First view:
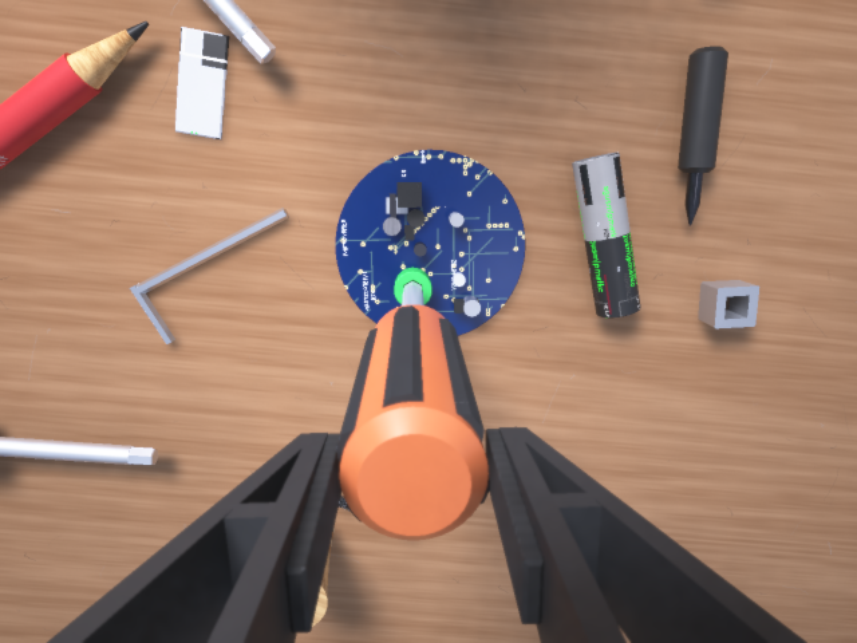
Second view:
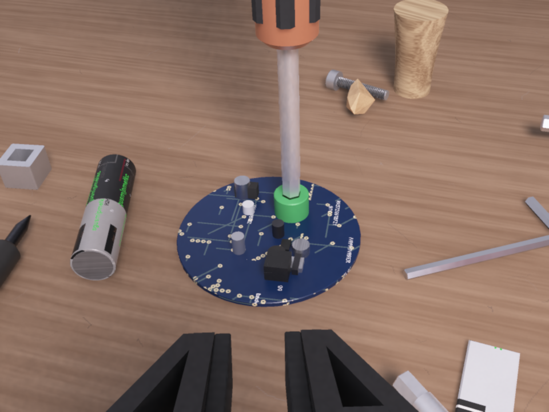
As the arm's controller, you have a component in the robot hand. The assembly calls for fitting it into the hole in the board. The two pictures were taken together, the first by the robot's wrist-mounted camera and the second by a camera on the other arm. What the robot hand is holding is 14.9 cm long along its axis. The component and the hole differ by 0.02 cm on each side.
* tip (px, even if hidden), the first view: (412,290)
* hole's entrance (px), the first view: (413,290)
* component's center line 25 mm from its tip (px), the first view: (413,304)
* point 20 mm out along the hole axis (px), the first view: (413,301)
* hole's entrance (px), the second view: (291,193)
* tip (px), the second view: (291,193)
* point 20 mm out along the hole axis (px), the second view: (290,156)
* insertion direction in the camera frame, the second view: [0.04, 0.76, 0.65]
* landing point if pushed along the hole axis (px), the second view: (291,193)
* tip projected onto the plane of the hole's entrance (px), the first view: (412,290)
